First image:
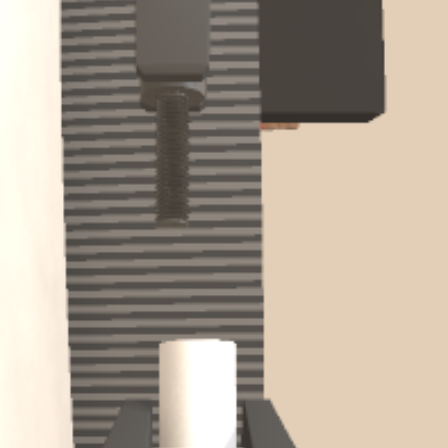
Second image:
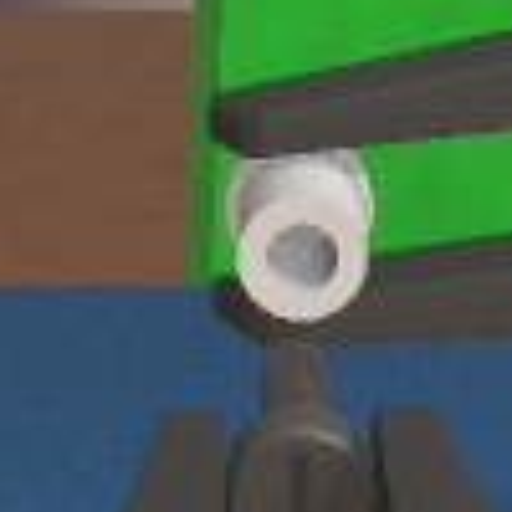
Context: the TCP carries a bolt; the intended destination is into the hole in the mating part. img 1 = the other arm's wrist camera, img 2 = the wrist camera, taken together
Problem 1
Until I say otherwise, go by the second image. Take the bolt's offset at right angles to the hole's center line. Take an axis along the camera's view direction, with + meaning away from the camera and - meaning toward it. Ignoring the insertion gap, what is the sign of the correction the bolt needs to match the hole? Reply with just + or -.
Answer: -
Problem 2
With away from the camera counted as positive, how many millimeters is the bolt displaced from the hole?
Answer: 4.2 mm
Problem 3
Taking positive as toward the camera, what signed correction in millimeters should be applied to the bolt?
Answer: +4.2 mm
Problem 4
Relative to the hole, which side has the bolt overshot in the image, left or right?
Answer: Left
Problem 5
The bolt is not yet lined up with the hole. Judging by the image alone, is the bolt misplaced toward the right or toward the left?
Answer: Toward the left
